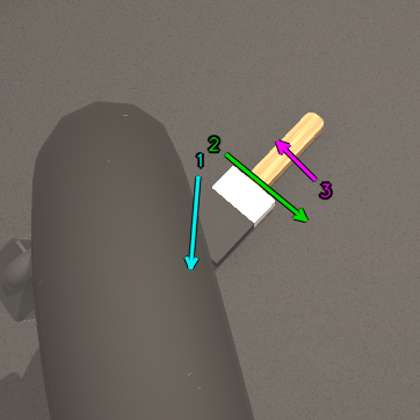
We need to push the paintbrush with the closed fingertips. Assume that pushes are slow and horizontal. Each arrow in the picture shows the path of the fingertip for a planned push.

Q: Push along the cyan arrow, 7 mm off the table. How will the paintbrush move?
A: It slides, and turns counterclockwise by about 20° (seen from above).
